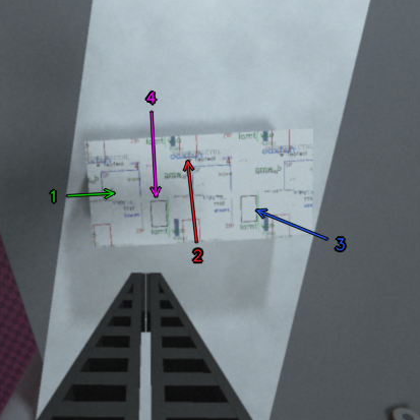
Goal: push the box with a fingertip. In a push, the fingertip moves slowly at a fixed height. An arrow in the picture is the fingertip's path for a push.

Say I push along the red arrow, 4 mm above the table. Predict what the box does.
It slides along with almost no turn.
